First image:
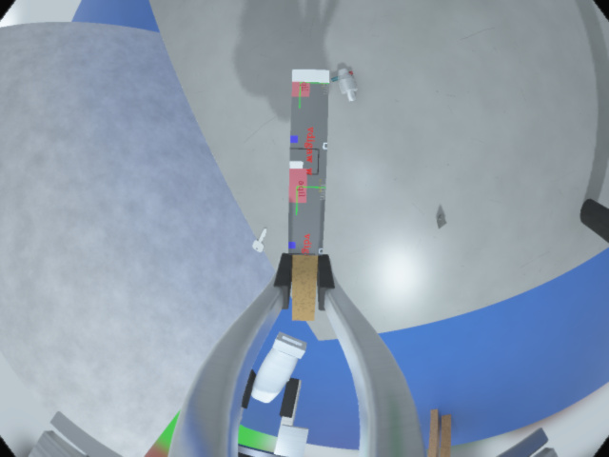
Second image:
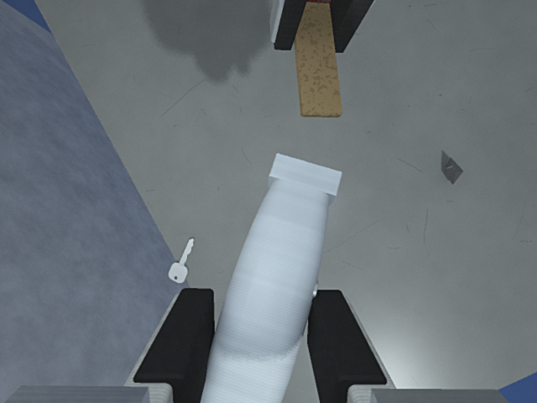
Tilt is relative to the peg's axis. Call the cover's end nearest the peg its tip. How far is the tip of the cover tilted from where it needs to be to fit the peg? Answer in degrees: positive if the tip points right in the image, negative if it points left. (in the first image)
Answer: +21°
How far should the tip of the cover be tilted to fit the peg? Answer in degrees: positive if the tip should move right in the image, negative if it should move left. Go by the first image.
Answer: -21°
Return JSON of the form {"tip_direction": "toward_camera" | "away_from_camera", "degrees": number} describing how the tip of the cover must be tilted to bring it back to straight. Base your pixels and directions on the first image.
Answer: {"tip_direction": "toward_camera", "degrees": 2}
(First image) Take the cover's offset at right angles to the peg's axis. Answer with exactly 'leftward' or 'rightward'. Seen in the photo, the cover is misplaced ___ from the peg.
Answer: leftward
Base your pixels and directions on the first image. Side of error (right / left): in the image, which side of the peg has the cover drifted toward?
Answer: Left
